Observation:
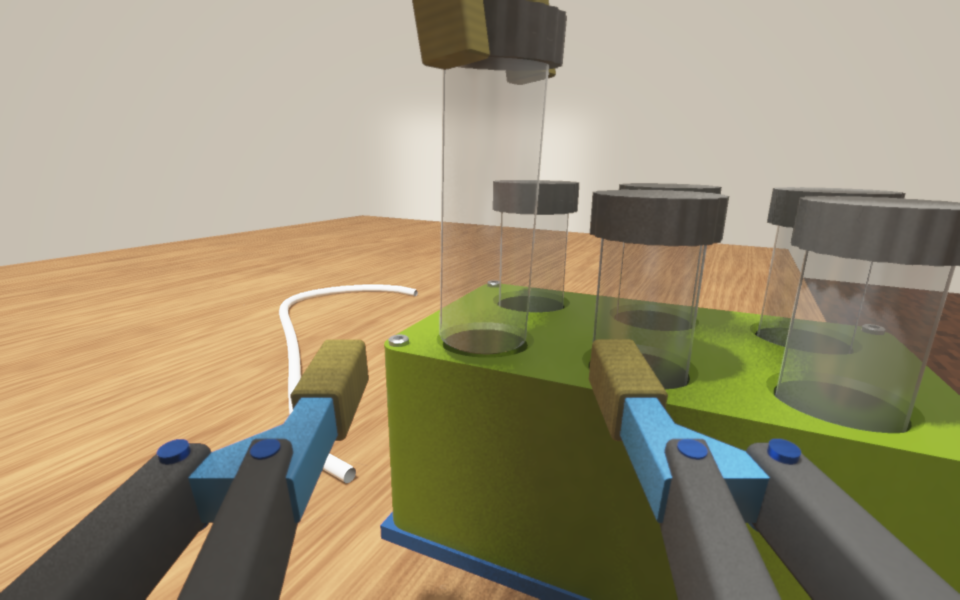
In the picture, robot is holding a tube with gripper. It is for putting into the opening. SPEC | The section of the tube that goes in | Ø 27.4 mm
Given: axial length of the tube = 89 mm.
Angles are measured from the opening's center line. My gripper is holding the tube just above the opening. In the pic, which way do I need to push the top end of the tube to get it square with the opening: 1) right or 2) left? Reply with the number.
2

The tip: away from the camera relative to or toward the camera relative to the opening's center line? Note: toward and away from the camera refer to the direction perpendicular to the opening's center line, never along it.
toward

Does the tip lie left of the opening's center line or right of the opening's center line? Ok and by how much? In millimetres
0.8 mm left

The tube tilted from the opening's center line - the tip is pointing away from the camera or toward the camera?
away

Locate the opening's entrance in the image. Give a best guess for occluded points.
(485, 338)

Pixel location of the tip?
(482, 336)

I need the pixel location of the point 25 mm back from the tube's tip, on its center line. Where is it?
(486, 260)

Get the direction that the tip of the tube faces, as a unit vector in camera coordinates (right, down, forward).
[-0.04, 0.93, 0.35]

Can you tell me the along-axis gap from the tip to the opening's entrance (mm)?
4.0

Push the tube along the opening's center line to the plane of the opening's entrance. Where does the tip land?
(482, 348)

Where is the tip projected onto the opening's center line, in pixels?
(485, 327)
